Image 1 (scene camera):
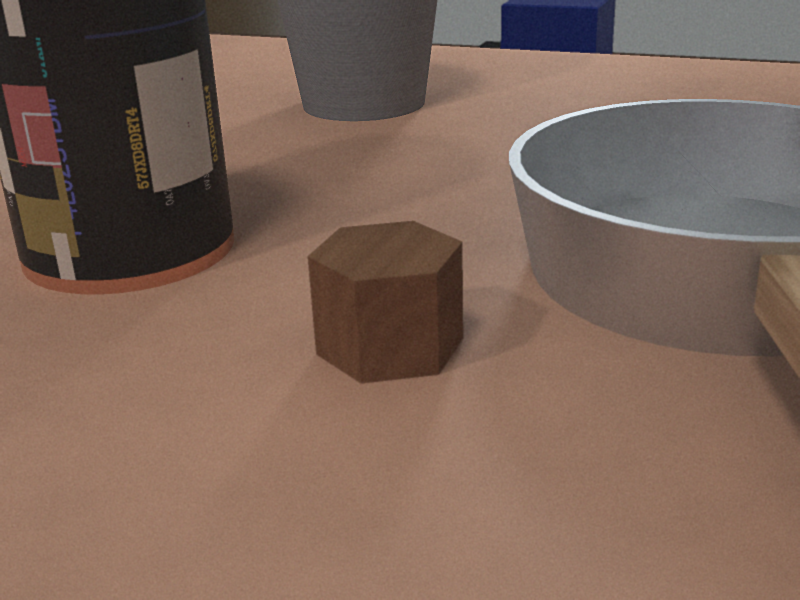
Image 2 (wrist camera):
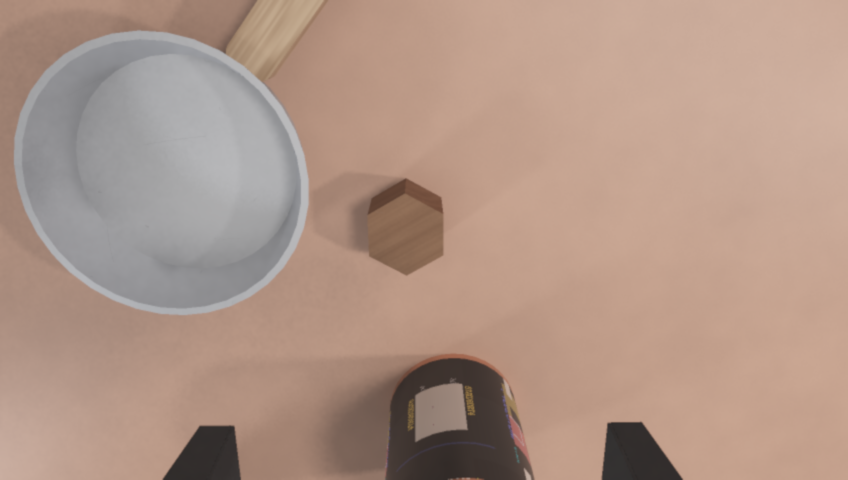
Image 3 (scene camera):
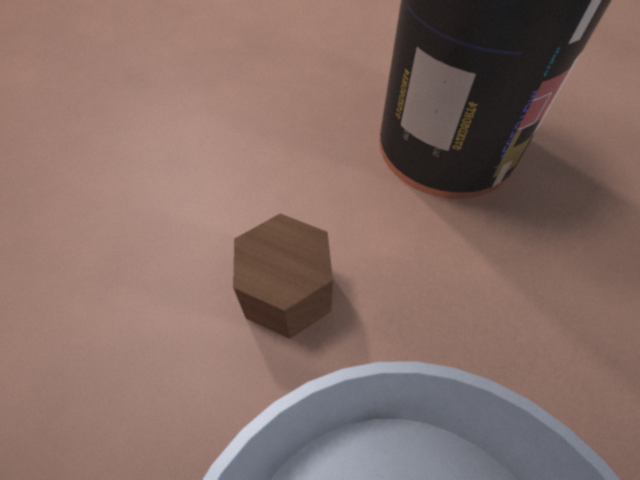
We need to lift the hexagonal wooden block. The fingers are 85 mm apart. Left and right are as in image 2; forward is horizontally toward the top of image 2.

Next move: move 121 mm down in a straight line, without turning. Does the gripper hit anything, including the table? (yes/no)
no
